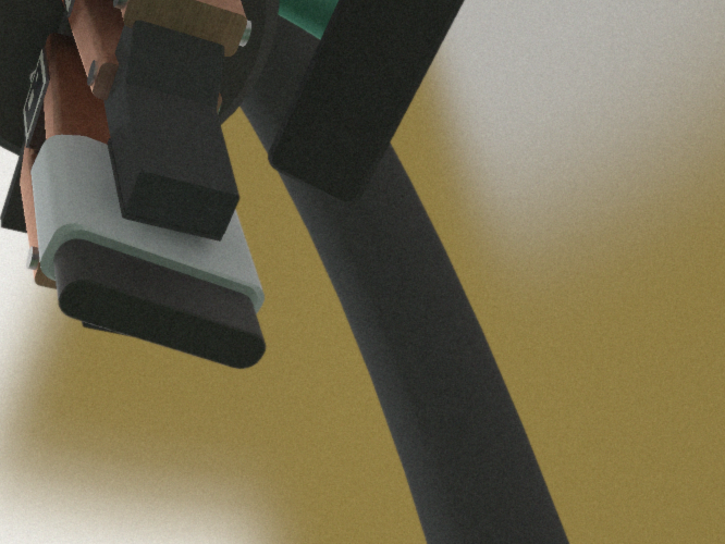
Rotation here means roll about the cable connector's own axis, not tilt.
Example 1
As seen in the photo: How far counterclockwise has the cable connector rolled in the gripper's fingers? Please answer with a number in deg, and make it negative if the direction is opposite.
-7
